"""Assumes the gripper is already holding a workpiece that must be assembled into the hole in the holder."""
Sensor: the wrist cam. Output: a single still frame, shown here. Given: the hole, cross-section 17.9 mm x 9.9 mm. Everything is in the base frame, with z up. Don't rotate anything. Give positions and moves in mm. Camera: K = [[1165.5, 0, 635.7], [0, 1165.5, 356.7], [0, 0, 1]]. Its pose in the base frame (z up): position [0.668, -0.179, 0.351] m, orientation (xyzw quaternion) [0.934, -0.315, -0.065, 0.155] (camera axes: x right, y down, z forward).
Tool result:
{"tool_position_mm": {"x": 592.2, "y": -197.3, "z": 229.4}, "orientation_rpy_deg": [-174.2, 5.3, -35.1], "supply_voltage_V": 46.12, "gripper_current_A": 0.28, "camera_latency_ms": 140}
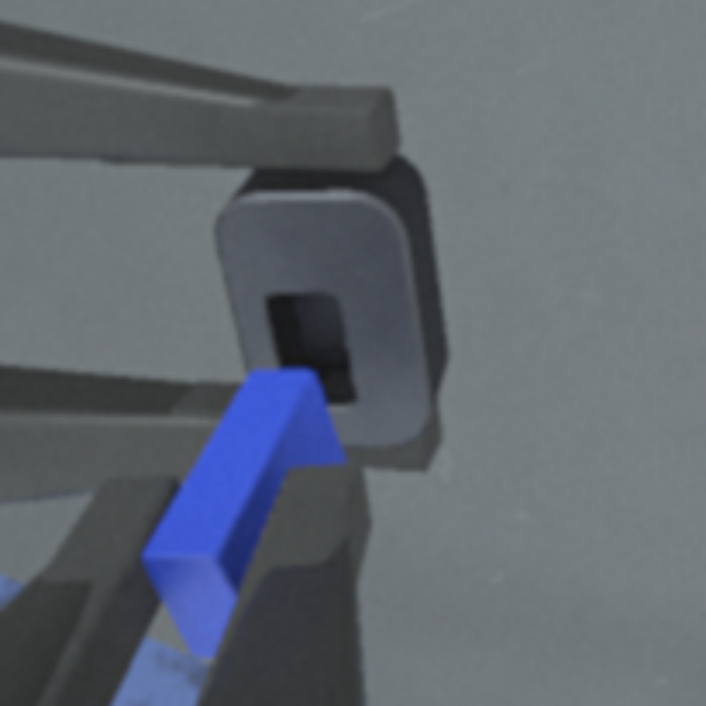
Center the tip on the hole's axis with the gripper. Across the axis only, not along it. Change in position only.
{"x": 0.7, "y": 3.0, "z": 0.6}
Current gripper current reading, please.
0.28 A
